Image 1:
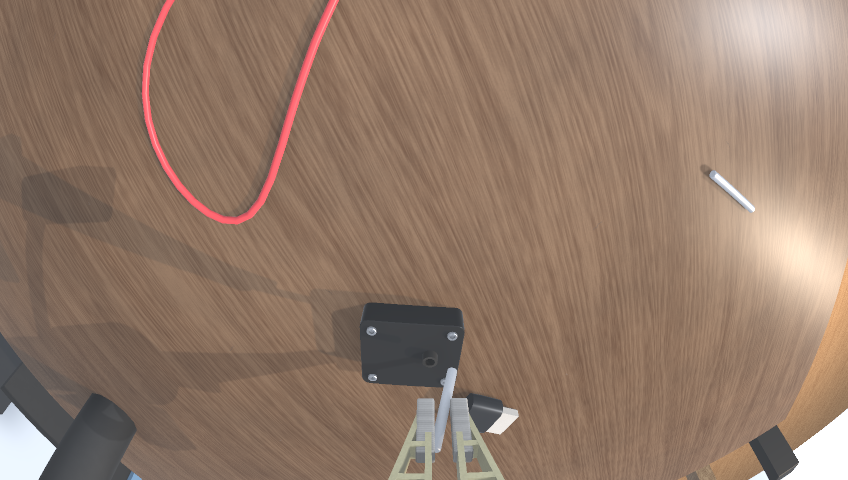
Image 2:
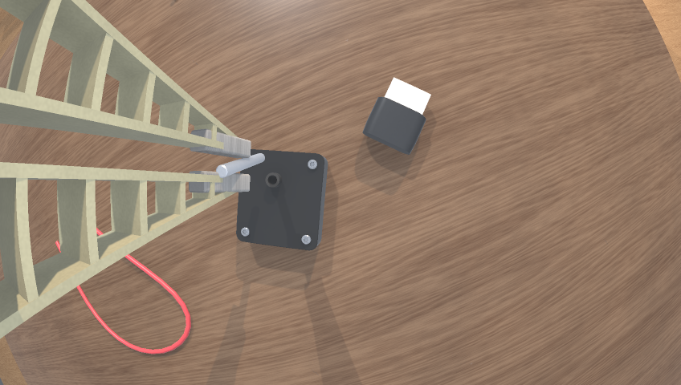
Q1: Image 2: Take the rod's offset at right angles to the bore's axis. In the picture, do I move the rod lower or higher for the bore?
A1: Move it lower in the picture.
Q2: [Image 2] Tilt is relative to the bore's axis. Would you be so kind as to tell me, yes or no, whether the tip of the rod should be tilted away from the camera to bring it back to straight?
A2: No
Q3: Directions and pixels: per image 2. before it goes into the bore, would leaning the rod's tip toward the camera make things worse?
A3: no
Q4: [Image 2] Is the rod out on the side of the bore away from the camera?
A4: Yes
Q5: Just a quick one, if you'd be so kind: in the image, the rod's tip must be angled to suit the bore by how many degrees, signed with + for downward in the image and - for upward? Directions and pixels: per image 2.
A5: +11°
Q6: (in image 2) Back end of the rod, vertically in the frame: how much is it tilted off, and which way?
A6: 11°, down
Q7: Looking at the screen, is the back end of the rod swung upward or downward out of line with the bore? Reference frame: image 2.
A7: downward
